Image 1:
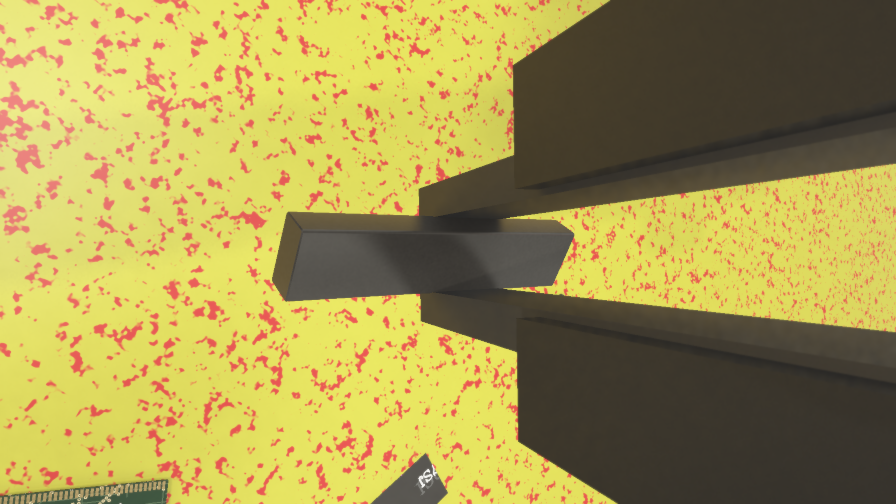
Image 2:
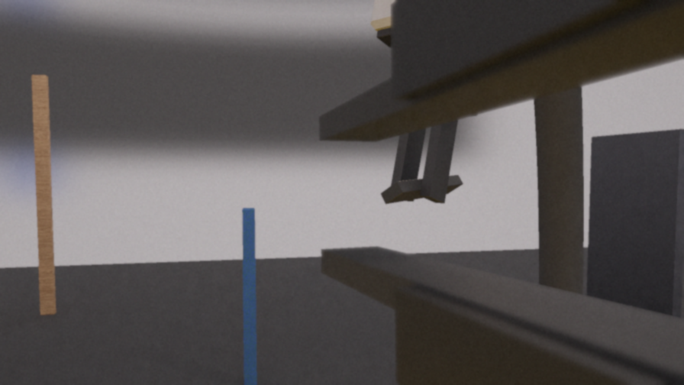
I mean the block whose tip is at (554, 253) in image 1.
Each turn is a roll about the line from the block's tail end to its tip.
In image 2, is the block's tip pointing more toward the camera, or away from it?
Toward

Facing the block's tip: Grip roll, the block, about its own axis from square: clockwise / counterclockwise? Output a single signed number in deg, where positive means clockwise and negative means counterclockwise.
-31

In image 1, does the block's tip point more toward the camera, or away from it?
Away

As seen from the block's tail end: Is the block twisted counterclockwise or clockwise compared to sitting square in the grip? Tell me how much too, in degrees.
Clockwise, 31°
